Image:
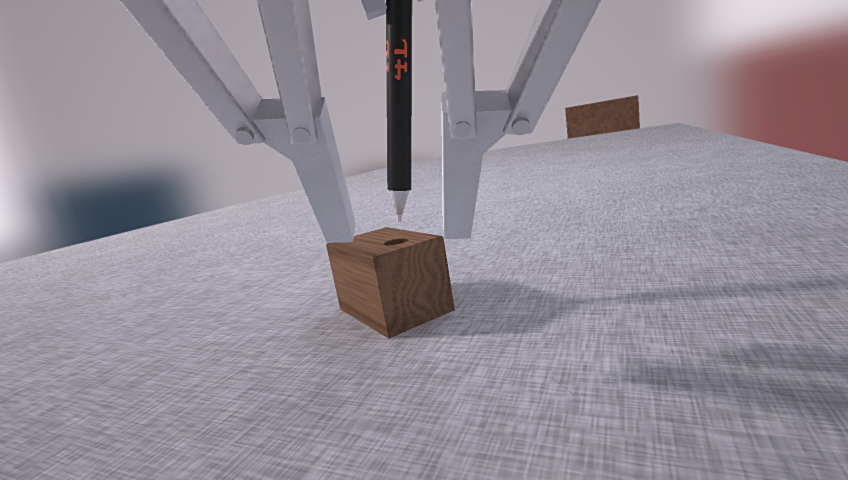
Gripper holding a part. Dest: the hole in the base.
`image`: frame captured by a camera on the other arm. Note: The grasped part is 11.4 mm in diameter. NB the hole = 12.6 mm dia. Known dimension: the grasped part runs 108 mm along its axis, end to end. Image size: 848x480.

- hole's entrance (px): (396,241)
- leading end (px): (399,222)
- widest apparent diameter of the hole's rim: 26 px
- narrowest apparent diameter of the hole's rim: 6 px
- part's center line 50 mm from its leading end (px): (399,114)
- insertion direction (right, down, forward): [0.16, 0.96, 0.22]
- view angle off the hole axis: 78°
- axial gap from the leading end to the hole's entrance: 8.7 mm
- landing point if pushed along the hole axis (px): (402,239)
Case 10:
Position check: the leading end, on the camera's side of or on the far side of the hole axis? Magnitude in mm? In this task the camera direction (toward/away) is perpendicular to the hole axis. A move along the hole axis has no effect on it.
Hard to tell from this view: somewhere between 6.0 mm to the camera's side and 4.0 mm to the far side. A closer look or another angle would help.
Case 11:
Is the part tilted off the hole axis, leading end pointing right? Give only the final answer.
no
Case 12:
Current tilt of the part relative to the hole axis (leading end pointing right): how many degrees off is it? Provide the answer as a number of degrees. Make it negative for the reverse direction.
-10
